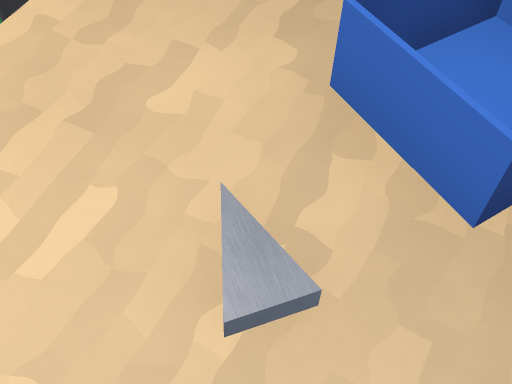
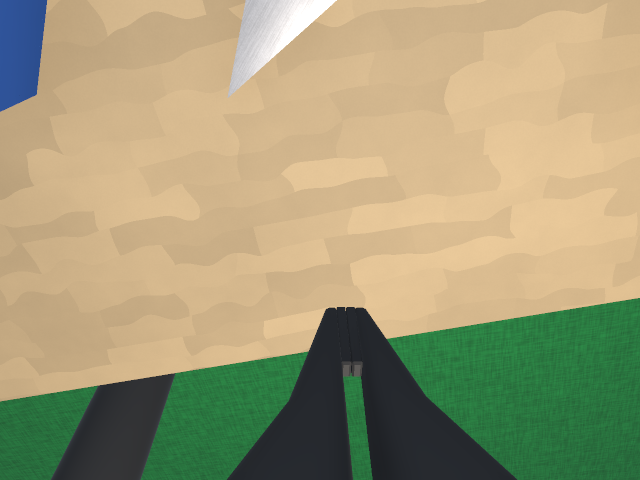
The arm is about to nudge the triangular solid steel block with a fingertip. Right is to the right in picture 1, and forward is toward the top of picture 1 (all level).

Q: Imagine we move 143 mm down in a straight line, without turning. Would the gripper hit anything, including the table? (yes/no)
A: no
